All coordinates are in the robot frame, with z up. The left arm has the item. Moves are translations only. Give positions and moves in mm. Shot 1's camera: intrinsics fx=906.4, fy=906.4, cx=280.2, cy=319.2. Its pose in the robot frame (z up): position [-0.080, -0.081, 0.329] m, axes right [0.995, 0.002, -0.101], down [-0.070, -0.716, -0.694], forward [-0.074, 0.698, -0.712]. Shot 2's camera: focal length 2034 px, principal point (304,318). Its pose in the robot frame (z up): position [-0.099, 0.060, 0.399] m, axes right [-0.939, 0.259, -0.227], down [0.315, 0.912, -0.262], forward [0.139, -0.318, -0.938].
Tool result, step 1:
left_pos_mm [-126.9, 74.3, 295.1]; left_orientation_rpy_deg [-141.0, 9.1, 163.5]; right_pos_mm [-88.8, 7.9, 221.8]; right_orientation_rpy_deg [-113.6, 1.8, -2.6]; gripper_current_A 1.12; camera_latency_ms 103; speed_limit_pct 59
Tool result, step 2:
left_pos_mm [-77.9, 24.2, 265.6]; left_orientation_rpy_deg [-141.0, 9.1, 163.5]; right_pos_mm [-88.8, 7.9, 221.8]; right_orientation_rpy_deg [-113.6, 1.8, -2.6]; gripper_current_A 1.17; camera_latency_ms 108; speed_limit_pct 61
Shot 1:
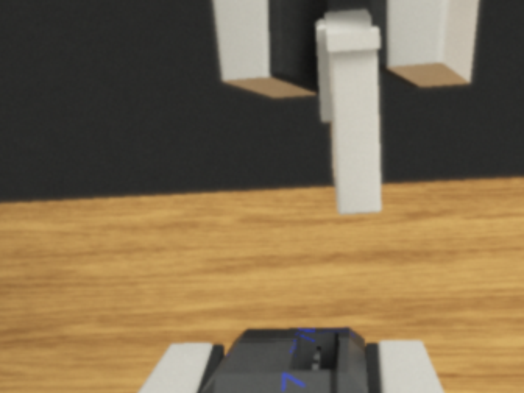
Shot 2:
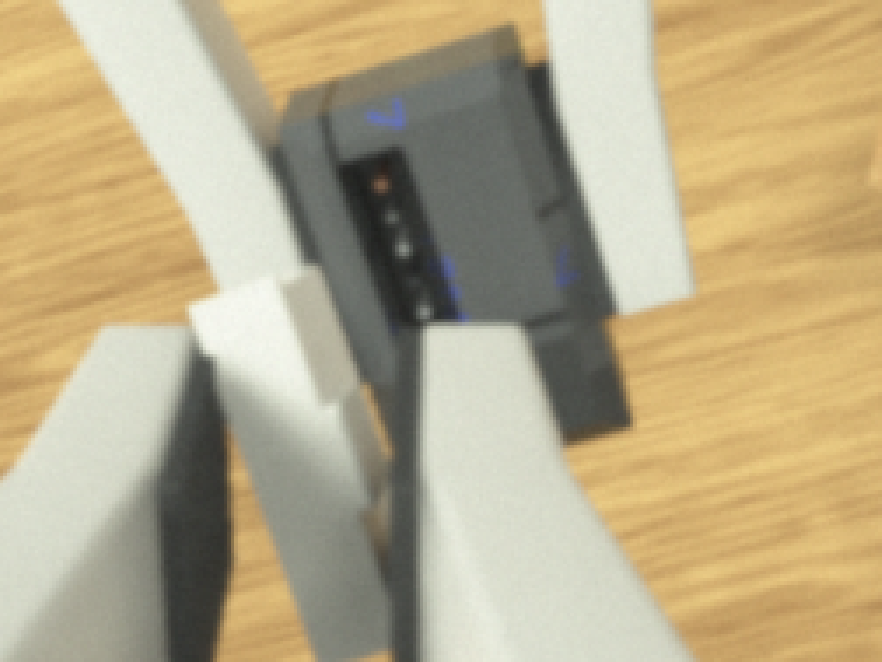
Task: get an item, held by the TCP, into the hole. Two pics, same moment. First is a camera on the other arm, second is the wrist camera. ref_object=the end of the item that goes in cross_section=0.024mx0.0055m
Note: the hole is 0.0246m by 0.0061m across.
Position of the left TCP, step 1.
[-126.9, 74.3, 295.1]
